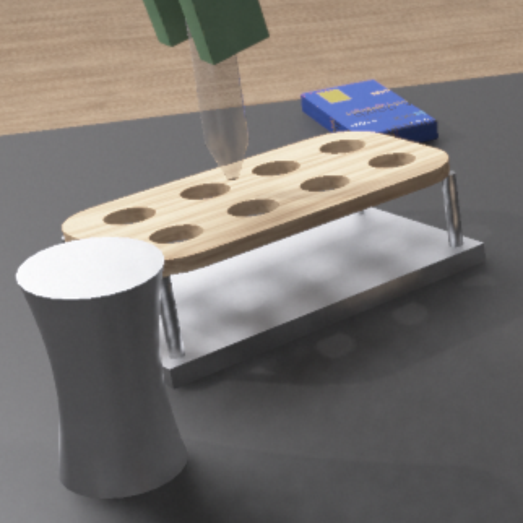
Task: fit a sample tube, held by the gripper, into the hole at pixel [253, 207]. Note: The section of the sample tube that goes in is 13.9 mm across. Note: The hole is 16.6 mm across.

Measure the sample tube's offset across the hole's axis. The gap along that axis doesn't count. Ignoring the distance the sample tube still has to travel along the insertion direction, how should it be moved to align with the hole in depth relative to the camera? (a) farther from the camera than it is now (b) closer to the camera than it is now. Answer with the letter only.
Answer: b
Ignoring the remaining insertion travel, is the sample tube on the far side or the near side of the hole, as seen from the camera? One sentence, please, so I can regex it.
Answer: It is on the far side.
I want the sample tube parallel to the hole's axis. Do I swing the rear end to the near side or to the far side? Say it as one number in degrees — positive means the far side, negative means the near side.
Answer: -6
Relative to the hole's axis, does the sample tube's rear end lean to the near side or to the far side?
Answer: Far side
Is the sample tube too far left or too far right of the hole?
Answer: left
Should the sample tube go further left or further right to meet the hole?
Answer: right
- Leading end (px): [232, 179]
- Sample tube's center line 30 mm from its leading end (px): [218, 87]
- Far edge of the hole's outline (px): [251, 199]
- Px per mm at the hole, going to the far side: 1.0
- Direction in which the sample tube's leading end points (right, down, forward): [0.07, 0.95, 0.31]
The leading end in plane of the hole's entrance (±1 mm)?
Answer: No
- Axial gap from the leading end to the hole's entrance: 6.3 mm
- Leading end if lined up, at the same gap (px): [250, 189]
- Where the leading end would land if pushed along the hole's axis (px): [236, 197]
